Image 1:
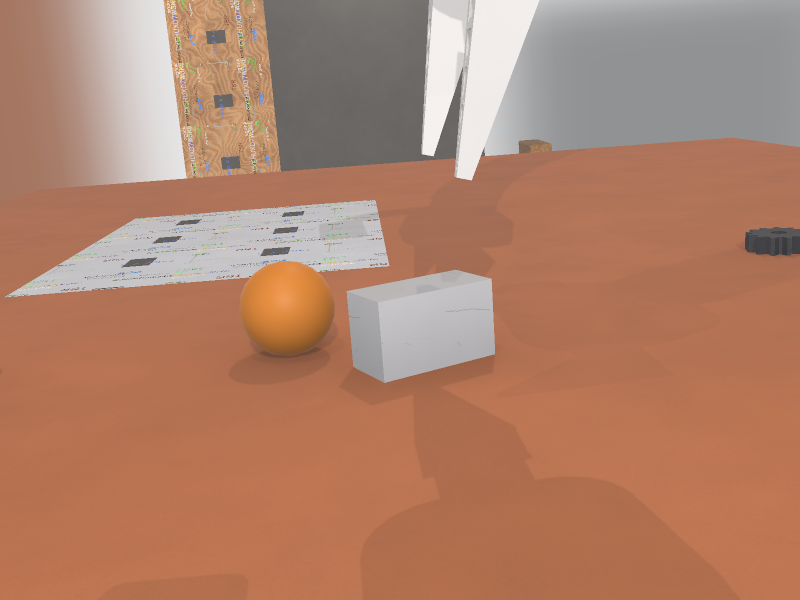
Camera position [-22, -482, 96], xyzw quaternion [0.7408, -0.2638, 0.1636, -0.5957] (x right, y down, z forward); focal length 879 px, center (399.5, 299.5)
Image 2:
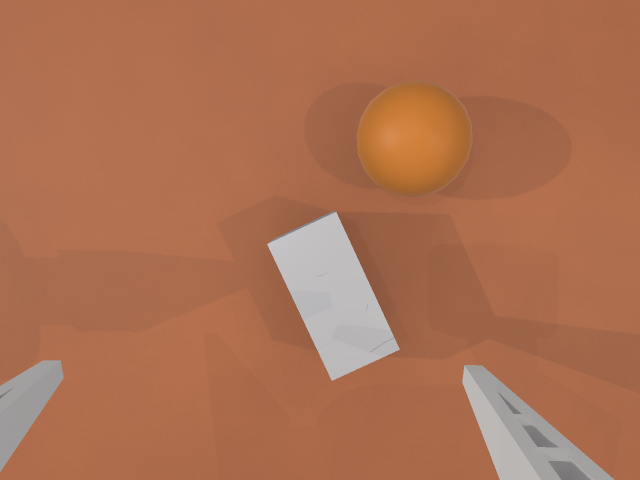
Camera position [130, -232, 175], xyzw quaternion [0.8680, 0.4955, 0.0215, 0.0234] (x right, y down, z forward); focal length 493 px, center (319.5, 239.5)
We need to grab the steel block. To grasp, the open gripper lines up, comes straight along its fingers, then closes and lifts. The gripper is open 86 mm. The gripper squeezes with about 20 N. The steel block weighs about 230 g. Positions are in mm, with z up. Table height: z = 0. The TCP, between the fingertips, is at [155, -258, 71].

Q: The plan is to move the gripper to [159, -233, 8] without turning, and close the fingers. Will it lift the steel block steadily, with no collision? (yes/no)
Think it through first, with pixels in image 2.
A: Open fingertips: [226, 281] and [479, 285]
Their height above the table: 8 mm
Way in: clear.
The fingers overlap it by 21 mm from their tips.
Width at the pads: 30 mm
Once gripped, the pads press on it about 10° from head-on.
Weight: about 230 g
Center of mass: [332, 289]
The pads can hold that.
Answer: yes

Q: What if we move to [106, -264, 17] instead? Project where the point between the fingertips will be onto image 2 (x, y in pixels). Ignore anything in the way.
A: [185, 195]

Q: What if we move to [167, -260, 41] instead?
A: [290, 375]

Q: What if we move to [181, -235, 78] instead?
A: [424, 433]
